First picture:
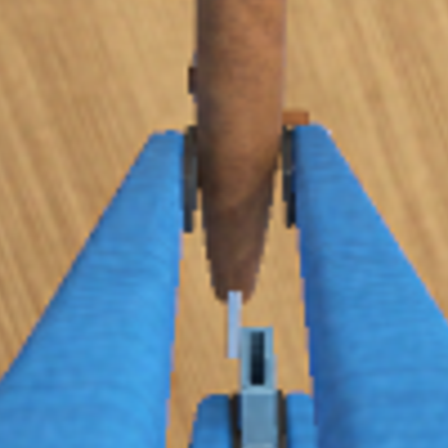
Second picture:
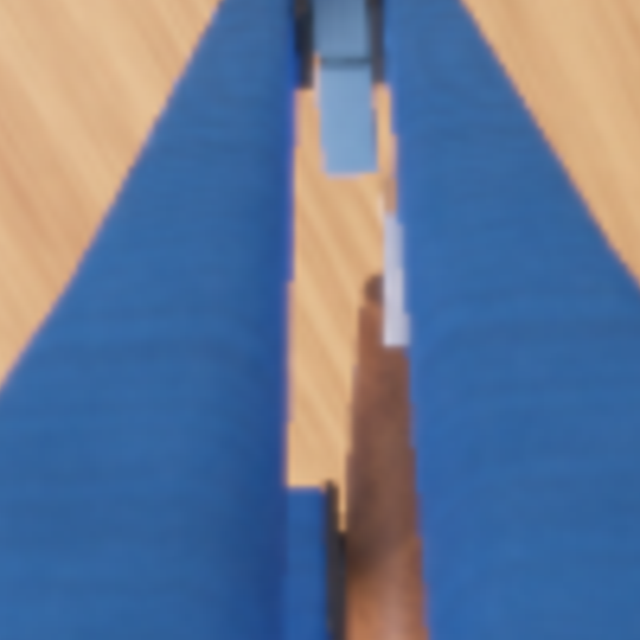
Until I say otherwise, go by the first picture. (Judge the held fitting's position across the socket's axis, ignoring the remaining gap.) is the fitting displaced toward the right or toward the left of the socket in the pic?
toward the left

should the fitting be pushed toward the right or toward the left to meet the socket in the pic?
toward the right

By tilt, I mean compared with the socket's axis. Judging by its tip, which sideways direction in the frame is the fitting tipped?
Left
